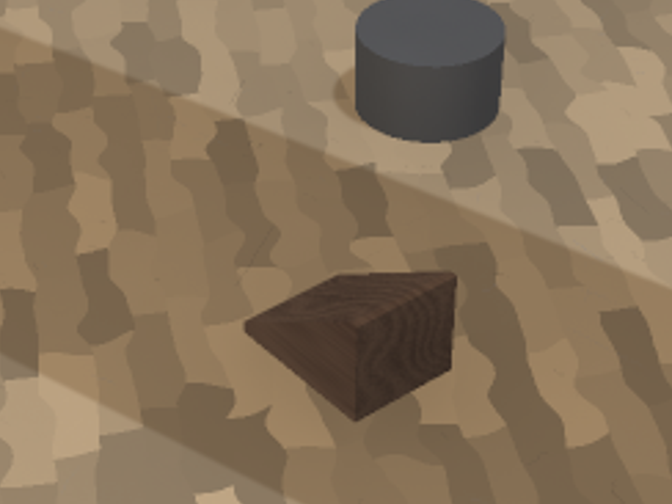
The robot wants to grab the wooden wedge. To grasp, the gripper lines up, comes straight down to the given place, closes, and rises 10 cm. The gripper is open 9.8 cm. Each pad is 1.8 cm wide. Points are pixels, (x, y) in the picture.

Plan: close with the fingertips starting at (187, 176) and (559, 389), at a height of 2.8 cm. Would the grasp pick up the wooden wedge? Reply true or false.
false
